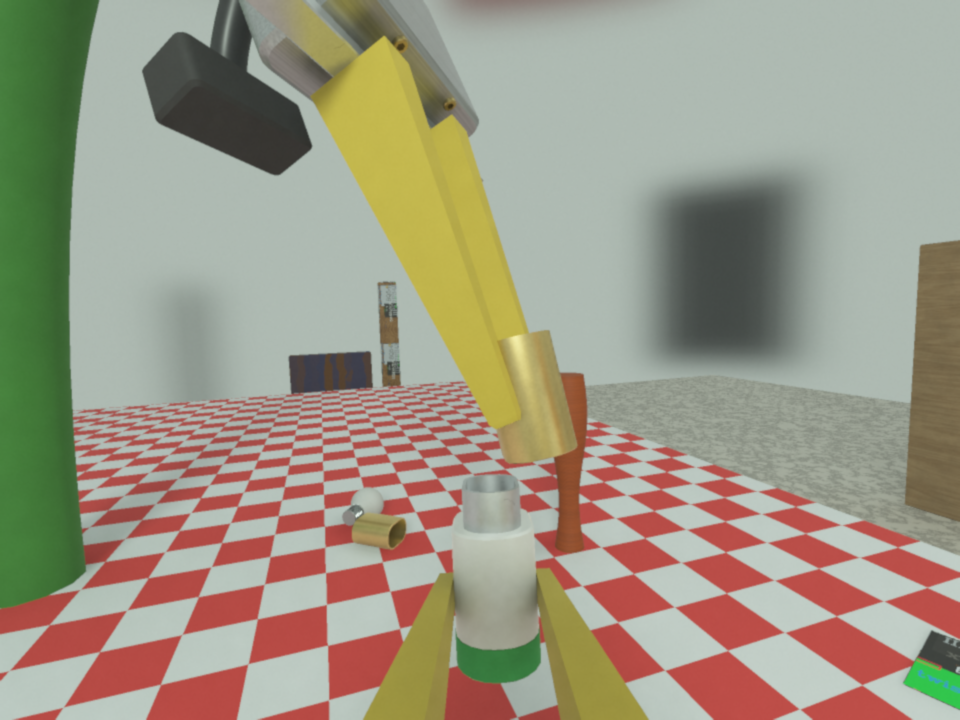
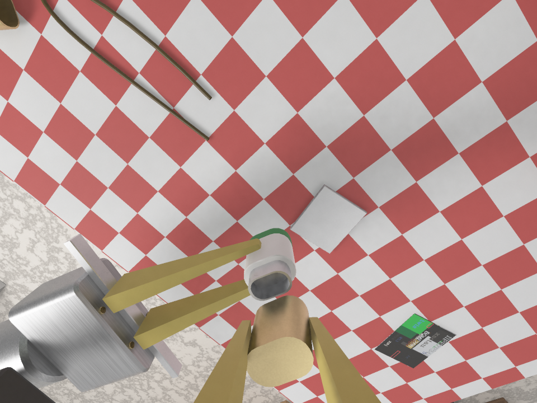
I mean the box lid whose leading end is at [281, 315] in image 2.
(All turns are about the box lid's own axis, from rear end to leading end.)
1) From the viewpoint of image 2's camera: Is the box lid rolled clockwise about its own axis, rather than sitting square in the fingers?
no

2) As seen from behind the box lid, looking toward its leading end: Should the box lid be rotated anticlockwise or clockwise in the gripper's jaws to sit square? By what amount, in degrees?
24 deg clockwise

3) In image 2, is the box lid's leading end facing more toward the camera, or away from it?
away

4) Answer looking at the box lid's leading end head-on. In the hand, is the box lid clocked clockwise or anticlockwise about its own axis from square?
clockwise
